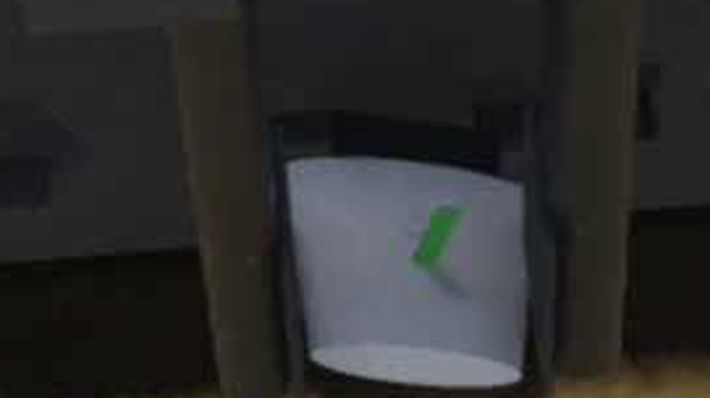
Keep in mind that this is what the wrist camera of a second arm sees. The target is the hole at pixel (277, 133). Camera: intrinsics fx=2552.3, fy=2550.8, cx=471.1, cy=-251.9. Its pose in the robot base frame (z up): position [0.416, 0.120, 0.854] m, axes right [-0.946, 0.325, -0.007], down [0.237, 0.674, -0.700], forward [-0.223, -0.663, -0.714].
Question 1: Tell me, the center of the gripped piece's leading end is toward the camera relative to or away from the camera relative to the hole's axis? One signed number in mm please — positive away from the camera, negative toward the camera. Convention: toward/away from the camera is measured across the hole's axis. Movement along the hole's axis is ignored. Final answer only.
-4.9

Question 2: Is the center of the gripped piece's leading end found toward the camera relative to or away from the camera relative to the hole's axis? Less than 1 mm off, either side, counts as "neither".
Toward

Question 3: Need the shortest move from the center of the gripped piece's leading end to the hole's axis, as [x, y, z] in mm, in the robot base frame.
[14.3, -3.5, -4.8]

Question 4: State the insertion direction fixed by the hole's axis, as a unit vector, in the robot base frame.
[-0.24, -0.97, 0.00]

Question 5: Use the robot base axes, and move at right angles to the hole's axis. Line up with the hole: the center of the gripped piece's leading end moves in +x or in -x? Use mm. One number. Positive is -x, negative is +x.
-14.3

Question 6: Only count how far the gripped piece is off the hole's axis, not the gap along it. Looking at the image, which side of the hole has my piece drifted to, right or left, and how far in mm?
Right, 14.7 mm

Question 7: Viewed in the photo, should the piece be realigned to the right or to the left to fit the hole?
Left

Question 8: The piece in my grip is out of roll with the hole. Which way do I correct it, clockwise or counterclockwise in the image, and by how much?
Counterclockwise, by 17°.

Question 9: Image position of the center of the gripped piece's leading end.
[407, 134]

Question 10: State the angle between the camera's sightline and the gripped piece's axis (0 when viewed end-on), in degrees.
54 degrees

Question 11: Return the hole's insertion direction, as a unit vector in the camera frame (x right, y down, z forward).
[-0.09, -0.71, 0.70]

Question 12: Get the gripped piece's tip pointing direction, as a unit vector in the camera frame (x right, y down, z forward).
[-0.05, -0.71, 0.70]

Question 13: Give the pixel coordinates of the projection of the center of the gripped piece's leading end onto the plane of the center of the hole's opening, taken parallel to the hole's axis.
[404, 97]

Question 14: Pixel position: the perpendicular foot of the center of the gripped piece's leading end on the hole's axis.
[279, 170]

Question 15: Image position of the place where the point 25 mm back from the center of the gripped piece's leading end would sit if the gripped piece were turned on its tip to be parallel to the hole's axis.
[425, 328]
